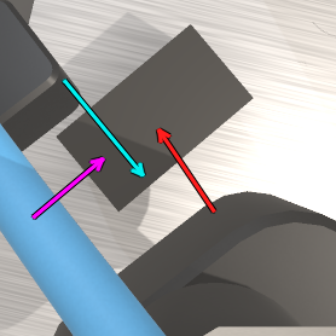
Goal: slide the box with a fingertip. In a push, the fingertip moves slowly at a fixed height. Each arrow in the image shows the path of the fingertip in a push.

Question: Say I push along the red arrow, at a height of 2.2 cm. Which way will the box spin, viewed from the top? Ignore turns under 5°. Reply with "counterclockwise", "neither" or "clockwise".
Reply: neither
